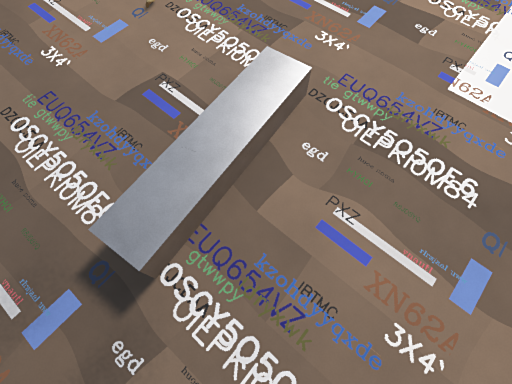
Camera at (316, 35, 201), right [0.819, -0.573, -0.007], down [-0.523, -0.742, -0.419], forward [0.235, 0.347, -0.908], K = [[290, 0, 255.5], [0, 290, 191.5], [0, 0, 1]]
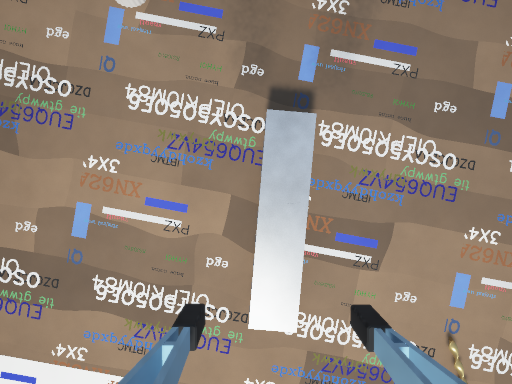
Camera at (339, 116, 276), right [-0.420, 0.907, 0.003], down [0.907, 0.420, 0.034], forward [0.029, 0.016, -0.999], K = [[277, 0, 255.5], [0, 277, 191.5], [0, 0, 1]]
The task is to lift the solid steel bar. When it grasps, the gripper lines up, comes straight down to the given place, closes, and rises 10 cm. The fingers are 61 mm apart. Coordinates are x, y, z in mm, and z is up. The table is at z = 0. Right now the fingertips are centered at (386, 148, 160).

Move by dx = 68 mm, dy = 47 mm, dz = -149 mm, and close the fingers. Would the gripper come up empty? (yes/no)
yes
